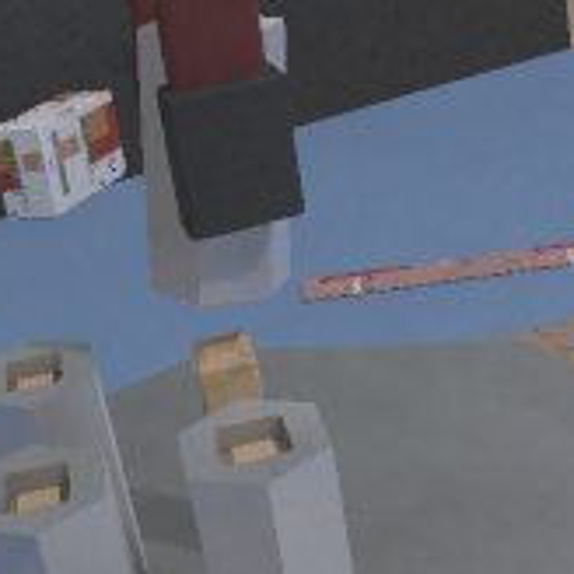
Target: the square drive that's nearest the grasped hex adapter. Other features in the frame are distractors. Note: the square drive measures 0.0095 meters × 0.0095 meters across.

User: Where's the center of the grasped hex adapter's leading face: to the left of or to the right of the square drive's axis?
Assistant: right
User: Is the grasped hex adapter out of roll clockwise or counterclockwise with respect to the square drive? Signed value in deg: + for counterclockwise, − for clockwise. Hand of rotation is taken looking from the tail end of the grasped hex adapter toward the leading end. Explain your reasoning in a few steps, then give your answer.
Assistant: Across its leading end, its midline runs from (163, 280) to (281, 287)
Matched to the square drive, that would run from (159, 289) to (282, 278)
So it's rolled about 24° clockwise
Answer: -24
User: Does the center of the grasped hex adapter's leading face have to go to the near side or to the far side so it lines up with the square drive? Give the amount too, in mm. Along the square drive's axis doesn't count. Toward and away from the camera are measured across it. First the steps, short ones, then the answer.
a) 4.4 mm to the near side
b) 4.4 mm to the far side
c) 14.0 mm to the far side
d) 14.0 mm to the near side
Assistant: Leading end at (221, 284), square drive at (221, 344)
Gap along the axis ≈ 8.4 mm
Pushed straight on, it lands at (230, 329)
Its miss has a component of 12.6 px to the far side
Scale that way ≈ 2.88 px/mm
Offset = 12.6 / 2.88 = 4.4 mm
Answer: a
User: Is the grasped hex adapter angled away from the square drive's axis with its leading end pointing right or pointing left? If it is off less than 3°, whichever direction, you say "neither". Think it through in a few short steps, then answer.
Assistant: Leading end at (221, 284)
10 mm back along its center line: (219, 223)
If it were straight, that would be at (210, 227)
The difference has a component of 8.7 px right
At about 6.38 px/mm, that's 8.7 / 6.38 = 1.4 mm
Its tail end leans asin(1.4 / 10) = 8° that way, so its leading end points left
Answer: left
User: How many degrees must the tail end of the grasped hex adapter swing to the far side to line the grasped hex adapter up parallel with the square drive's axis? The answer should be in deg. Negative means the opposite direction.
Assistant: -6
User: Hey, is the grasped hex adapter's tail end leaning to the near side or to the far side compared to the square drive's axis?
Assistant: far side
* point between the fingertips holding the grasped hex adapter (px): (219, 186)
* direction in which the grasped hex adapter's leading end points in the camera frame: [0.01, 0.95, 0.31]
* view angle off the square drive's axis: 62°
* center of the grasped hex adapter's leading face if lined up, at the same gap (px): (211, 298)
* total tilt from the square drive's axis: 10°
